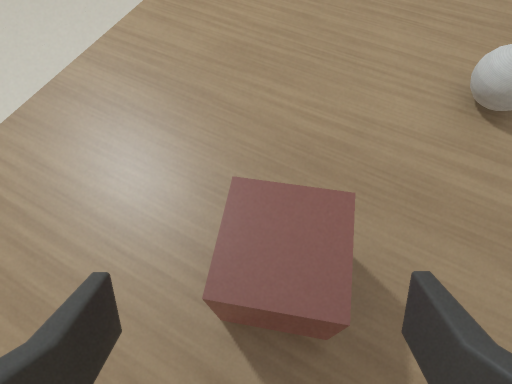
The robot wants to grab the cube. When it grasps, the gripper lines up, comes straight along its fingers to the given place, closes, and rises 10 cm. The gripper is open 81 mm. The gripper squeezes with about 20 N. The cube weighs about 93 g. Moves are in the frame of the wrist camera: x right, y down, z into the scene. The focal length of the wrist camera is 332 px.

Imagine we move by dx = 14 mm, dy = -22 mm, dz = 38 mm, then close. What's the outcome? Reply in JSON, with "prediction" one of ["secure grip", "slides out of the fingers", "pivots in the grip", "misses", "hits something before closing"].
{"prediction": "secure grip"}

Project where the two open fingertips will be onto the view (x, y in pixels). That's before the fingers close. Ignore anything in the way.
(192, 216) and (398, 214)

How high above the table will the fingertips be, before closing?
37 mm
